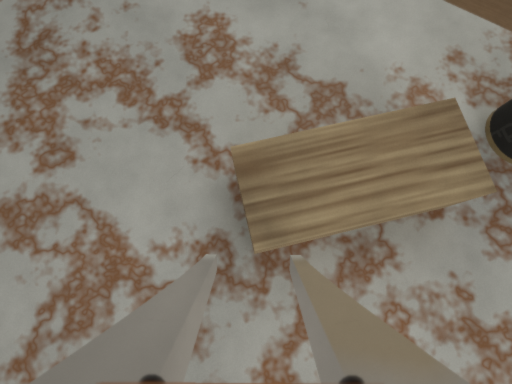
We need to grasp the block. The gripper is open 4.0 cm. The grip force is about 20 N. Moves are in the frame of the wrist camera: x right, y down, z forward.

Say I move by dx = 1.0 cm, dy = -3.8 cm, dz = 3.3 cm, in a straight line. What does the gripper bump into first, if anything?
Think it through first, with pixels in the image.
Path of the gripper's tip: [253, 262] to [269, 193]
Height above the table: 5.0 cm to 2.7 cm
After 0.9 cm, a finger hits the block at [292, 241].
Answer: The block
